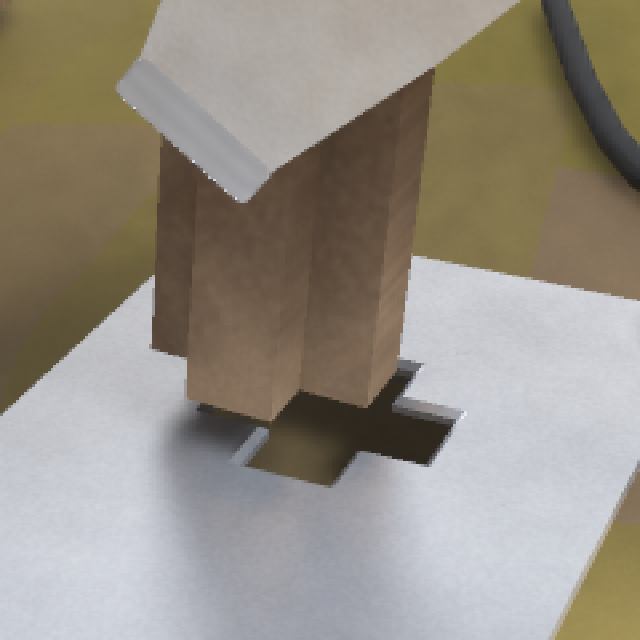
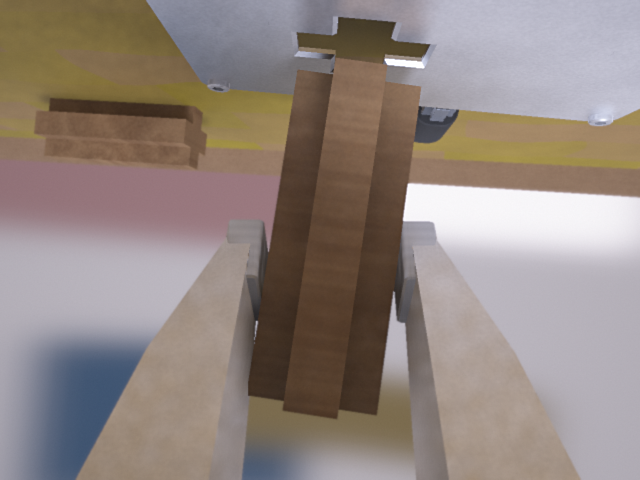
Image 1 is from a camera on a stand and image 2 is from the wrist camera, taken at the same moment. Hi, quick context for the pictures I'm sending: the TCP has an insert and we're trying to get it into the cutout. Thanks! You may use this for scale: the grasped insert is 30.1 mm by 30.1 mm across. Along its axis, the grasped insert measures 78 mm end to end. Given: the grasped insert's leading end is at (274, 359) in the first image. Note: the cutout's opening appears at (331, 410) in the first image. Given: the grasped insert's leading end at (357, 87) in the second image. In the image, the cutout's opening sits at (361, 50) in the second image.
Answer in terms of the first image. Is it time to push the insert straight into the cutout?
Not yet. Tilt the insert's rear end 5° to the left, pivoting on its tip. Move the insert 7.4 mm to the right and 3.0 mm toward the viewer. Then push it straight in.
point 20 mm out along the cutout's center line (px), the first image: (333, 276)
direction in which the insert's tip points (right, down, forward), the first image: [-0.09, 0.86, 0.50]
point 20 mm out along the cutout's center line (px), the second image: (354, 134)
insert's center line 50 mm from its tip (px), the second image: (329, 284)
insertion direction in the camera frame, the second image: [0.09, -1.00, 0.03]
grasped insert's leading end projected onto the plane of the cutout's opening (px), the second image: (360, 63)
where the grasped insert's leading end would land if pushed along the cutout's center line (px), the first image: (274, 398)
